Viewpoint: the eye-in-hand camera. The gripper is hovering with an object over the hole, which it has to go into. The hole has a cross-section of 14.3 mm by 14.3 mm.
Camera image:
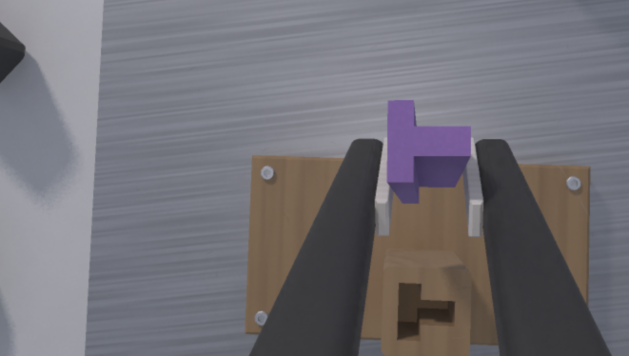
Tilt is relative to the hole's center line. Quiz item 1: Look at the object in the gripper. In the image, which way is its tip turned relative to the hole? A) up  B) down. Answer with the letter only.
B
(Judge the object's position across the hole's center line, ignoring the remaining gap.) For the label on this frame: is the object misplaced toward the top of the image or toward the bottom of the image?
Top
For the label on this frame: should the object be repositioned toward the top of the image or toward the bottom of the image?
Bottom
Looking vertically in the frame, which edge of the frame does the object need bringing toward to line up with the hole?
The bottom edge
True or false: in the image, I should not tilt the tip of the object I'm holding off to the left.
False
